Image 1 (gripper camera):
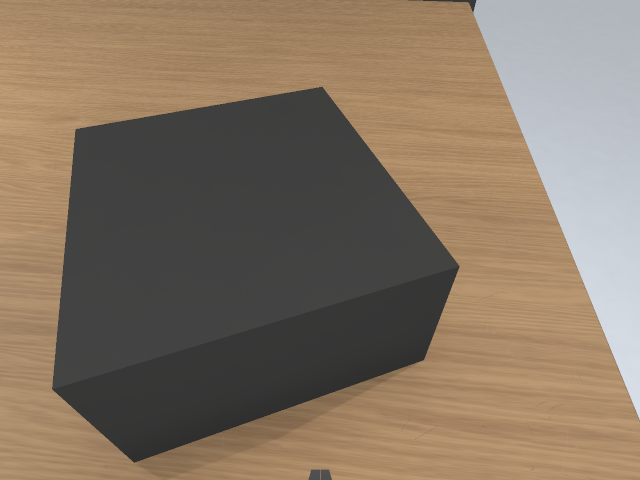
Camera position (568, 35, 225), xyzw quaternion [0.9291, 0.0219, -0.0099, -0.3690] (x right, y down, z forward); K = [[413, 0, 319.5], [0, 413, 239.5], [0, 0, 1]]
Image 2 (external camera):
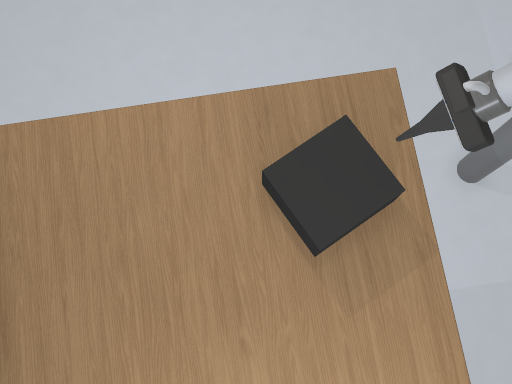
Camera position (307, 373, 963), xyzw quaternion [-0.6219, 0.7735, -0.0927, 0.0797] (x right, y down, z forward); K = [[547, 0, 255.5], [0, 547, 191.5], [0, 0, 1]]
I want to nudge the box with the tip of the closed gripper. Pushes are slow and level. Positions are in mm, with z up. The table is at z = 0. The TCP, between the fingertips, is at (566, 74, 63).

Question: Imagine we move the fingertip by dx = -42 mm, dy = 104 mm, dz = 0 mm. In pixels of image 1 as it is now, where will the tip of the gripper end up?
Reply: (250, 250)

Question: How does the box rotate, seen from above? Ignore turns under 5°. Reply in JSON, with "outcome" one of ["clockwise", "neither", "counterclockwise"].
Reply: {"outcome": "neither"}
